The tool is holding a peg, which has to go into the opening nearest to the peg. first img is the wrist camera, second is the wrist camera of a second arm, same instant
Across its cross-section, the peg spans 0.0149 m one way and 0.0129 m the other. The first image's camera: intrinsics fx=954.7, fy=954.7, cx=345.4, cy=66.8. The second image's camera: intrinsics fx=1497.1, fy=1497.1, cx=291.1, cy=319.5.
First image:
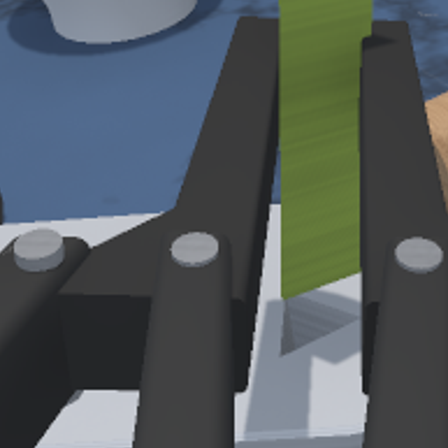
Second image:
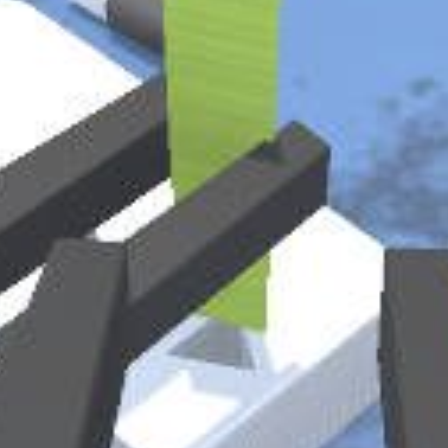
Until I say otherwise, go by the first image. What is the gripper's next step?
Tilt the peg's tail end 7° left, pivoting on its tip. Move the peg 1.3 mm left and 2.5 mm toward the camera. Then guide it straight in.
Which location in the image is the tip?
[309, 272]
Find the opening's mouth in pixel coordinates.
[309, 321]
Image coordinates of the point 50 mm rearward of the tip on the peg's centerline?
[312, 4]
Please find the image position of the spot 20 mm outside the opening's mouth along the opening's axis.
[295, 228]
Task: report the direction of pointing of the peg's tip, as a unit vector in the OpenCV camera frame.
[-0.03, 0.88, 0.48]
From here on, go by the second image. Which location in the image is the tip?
[229, 302]
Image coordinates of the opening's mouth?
[218, 341]
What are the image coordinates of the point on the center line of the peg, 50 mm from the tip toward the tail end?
[230, 83]
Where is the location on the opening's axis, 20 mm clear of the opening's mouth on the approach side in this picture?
[206, 259]
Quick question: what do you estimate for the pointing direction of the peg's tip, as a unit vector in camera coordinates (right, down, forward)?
[-0.04, 0.58, 0.82]
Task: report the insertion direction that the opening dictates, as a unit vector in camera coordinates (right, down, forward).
[0.05, 0.64, 0.76]
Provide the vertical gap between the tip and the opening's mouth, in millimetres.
8.5 mm
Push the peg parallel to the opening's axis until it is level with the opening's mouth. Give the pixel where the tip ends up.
[234, 335]
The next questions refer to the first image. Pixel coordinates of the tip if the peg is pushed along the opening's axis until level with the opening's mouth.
[315, 309]
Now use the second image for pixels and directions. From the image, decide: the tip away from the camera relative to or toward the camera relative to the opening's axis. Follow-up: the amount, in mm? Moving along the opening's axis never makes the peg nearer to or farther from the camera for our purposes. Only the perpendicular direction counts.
Away, 0.8 mm
